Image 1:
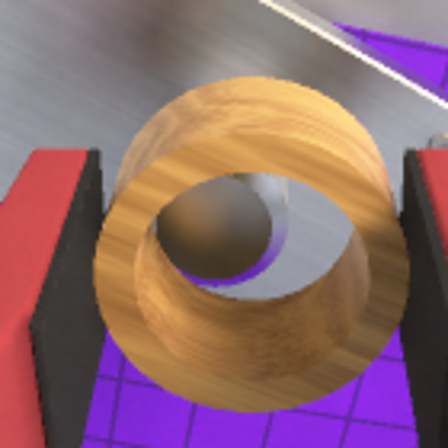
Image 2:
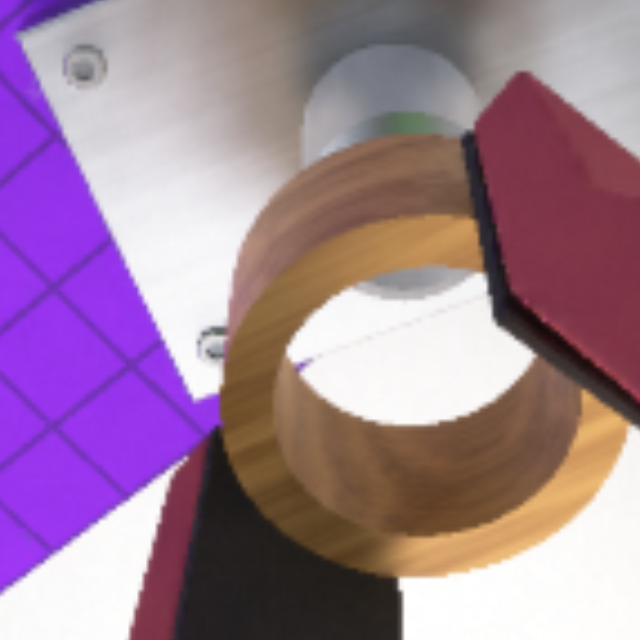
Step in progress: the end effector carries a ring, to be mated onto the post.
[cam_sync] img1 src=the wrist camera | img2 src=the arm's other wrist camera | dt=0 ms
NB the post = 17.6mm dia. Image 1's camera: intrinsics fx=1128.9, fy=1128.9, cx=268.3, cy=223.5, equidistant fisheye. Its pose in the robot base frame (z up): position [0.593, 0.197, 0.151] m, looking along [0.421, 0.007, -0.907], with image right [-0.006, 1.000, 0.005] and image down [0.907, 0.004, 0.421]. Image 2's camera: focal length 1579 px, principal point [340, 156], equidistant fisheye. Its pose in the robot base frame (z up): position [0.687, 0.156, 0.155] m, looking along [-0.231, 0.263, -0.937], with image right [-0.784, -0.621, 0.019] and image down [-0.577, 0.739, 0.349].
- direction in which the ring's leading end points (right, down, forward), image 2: [-0.02, -0.35, 0.94]
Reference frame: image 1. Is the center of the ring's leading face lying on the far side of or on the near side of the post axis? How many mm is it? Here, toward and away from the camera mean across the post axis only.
5 mm to the near side
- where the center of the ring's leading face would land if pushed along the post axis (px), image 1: [253, 194]
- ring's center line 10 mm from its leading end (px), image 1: [252, 248]
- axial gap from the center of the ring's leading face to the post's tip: 4 mm
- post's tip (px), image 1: [213, 228]
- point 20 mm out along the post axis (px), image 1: [205, 313]
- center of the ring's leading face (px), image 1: [253, 209]
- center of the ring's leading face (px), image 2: [414, 306]
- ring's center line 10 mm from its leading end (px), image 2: [422, 362]
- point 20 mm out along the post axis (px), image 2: [422, 323]
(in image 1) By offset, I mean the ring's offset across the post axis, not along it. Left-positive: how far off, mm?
-4 mm
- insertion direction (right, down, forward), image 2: [-0.02, -0.35, 0.94]
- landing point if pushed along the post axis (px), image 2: [411, 285]
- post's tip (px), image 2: [406, 217]
